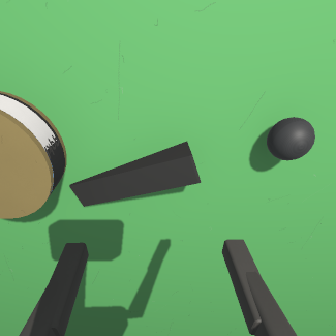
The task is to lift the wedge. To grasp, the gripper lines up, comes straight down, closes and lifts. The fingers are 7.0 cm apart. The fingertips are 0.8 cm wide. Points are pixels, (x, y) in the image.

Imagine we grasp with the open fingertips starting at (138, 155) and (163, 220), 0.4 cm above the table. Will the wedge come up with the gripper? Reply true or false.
true
